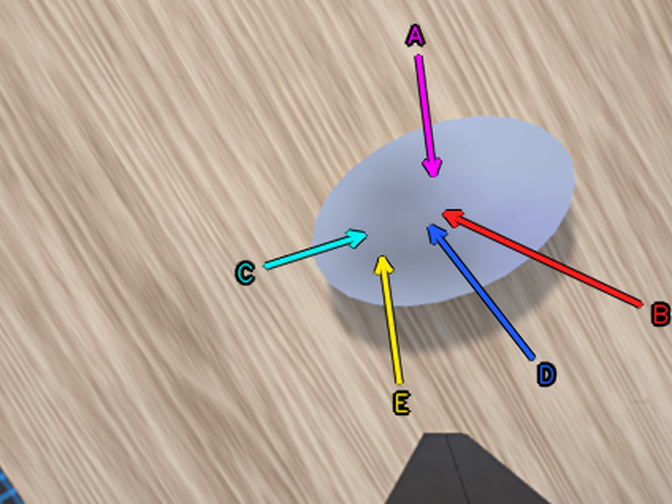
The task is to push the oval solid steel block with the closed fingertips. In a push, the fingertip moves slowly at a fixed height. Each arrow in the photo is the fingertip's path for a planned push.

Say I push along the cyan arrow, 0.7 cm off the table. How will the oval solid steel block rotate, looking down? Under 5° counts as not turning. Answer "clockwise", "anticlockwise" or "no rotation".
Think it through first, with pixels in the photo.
The push goes from (266, 266) to (362, 235).
In the photo, it goes mostly right.
The center of mass is at (439, 211).
The push's line passes through the center of mass.
Pushing right, through the center of mass, slides it with almost no turn.
Answer: no rotation
